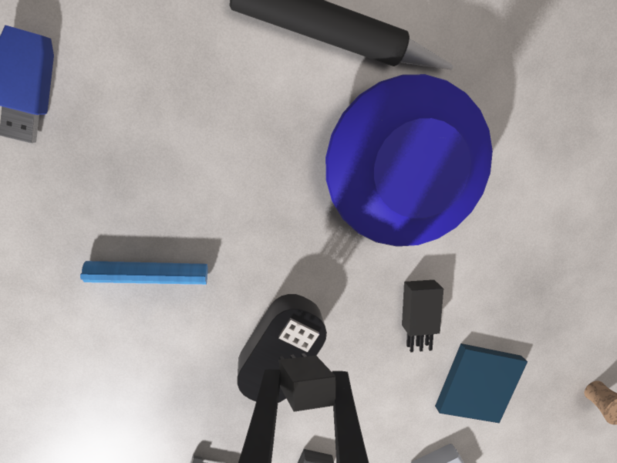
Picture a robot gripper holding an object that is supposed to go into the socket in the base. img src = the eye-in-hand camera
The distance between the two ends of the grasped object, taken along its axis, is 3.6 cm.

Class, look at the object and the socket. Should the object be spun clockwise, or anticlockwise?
clockwise
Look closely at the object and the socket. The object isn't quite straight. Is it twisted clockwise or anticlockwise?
anticlockwise
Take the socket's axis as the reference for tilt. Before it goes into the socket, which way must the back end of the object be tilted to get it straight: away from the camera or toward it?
The back end must be tilted 13° away from the camera.
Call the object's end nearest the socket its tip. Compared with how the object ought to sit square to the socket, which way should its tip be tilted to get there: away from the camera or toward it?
Toward it
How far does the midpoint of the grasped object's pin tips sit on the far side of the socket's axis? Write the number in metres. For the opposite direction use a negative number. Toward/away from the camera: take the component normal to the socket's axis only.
0.0058
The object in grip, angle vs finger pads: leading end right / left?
Left
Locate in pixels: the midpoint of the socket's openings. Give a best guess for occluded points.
[299, 336]
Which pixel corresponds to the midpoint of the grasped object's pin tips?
[292, 362]
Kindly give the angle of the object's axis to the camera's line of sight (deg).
23 degrees
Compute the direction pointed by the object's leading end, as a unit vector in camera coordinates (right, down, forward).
[-0.27, -0.04, 0.96]
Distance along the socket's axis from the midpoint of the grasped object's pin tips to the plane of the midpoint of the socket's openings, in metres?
0.0107 m
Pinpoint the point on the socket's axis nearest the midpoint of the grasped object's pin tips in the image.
[301, 348]
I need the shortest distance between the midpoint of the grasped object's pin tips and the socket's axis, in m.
0.0078 m
